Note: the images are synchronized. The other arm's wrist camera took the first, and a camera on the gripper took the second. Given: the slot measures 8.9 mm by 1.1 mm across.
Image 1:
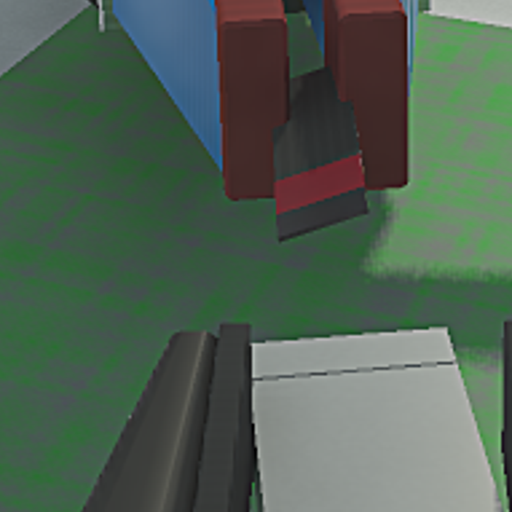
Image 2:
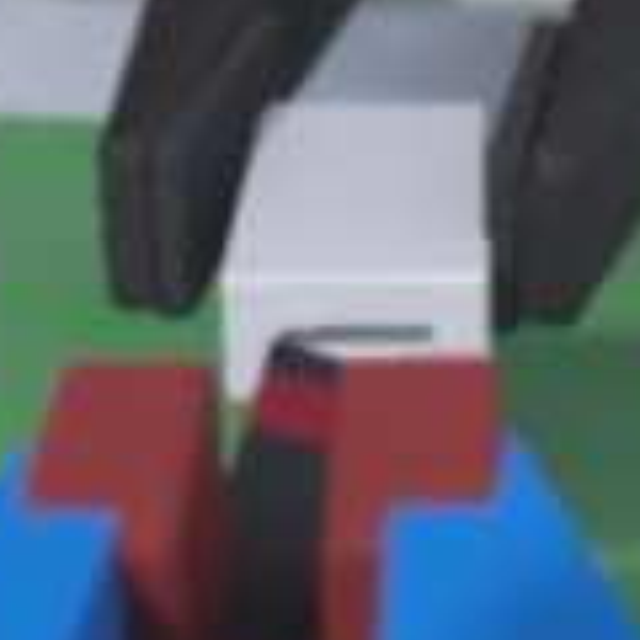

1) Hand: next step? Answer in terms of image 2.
Swing the gripped strip's tail end 3.2 deg right, pivoting on its leading end. Turn it 17.7 deg counterclockwise, as seen from its tail end. Move the gripped strip 0.005 m away from the camera. Then push it straight in.
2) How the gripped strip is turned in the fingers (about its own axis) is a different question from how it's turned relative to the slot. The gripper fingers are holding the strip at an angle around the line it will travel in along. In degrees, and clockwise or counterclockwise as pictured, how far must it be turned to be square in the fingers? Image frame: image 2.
17.7 degrees, counterclockwise
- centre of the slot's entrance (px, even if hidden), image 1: [346, 377]
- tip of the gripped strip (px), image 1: [323, 225]
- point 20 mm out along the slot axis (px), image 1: [319, 248]
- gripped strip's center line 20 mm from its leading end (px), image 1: [312, 121]
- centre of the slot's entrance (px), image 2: [356, 339]
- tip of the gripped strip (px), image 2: [345, 363]
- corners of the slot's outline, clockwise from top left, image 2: [281, 331], [430, 329], [431, 347], [282, 349]
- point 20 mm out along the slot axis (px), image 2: [342, 499]
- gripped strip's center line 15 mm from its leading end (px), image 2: [314, 499]
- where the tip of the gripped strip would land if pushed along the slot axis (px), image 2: [356, 257]
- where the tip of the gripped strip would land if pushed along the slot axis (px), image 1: [343, 319]
